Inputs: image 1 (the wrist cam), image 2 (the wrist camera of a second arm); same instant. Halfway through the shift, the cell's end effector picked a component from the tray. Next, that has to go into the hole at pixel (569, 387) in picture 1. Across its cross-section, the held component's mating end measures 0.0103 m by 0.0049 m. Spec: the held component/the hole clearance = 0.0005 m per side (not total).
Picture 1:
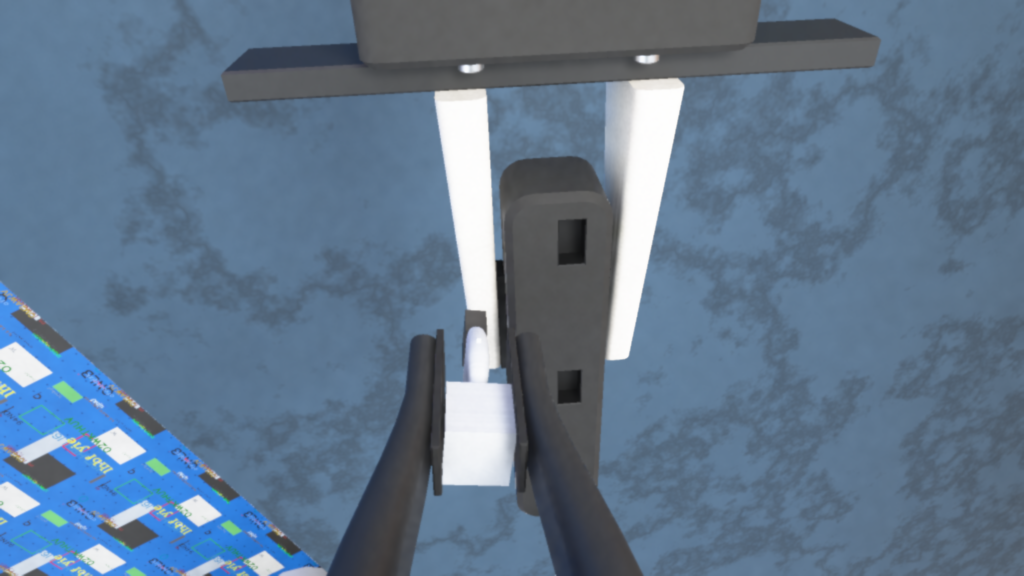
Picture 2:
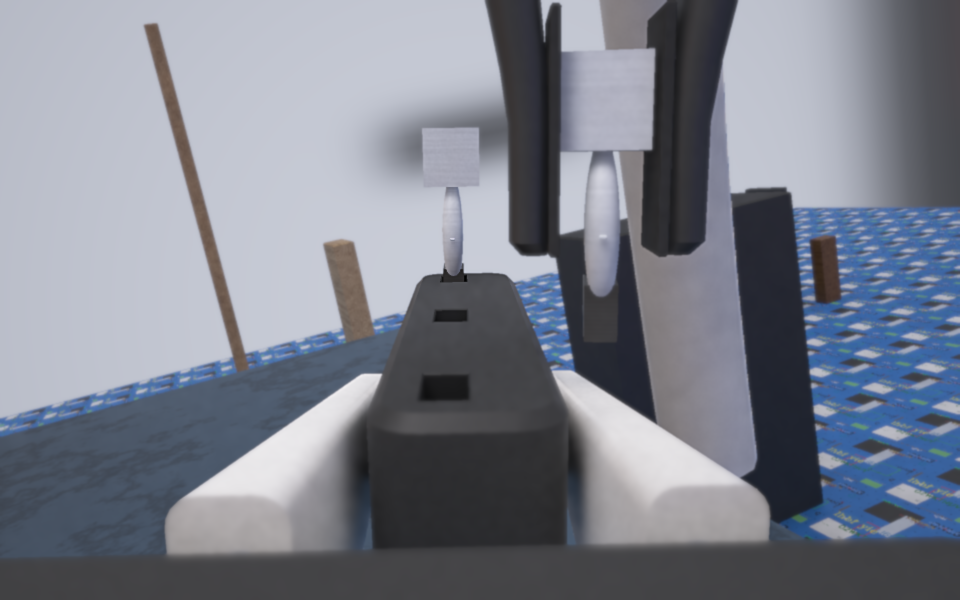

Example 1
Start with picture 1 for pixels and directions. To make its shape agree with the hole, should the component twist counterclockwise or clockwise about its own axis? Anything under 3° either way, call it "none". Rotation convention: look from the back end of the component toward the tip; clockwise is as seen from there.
counterclockwise

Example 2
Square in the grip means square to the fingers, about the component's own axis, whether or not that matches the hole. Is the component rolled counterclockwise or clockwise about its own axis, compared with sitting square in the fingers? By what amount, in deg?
5° clockwise

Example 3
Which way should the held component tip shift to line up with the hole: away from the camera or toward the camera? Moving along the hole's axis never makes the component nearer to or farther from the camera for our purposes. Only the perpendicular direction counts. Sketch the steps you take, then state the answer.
Picture 1: tip at (473, 326), hole at (569, 387)
Picture 2: tip at (598, 334), hole at (450, 314)
Let g be the gap along the axis, d the offset away from picture 1's camera, and s the offset to the right in picture 1
s ≈ -21.4 mm
In picture 1 it looks -18.4 mm out along the axis: 0.68 g + 0.73 d + 0.07 s = -18.4
In picture 2 it looks -3.5 mm out along the axis: 0.98 g + 0.21 d - 0.01 s = -3.5
Solving: g = 1.5 mm, d = -24.5 mm
So: away

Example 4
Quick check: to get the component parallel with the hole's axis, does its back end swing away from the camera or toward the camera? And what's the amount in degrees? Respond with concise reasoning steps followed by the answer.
Tip at (473, 326)
30 mm back along its center line: (476, 417)
If it were straight, that would be at (476, 417)
The difference has a component of 0.0 px away from the camera
At about 3.72 px/mm, that's 0.0 / 3.72 = 0.0 mm
Its back end leans asin(0.0 / 30) = 0° that way
So: 0°
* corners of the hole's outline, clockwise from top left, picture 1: (558, 371), (581, 370), (580, 403), (557, 404)
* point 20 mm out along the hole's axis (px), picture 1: (581, 445)
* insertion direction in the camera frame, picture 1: [-0.07, -0.54, 0.84]
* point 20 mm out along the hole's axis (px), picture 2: (448, 206)
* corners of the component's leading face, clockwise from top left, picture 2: (583, 327), (612, 327), (616, 342), (584, 342)
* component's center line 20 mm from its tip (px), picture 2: (601, 204)
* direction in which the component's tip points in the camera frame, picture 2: [0.01, 0.98, 0.19]
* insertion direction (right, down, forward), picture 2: [0.01, 0.98, 0.19]
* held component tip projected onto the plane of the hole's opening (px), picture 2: (598, 342)
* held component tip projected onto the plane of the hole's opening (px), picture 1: (473, 323)

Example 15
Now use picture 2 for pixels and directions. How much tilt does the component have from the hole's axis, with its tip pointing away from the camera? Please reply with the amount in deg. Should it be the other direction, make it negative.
0
